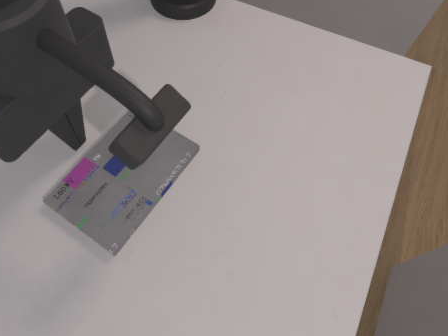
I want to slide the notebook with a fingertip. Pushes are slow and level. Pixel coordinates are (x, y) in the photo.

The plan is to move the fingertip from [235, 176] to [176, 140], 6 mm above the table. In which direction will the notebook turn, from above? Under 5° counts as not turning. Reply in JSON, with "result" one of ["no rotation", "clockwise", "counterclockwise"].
{"result": "counterclockwise"}

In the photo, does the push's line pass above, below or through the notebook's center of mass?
Above it

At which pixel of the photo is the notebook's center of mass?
[124, 174]

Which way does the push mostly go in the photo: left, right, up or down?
left
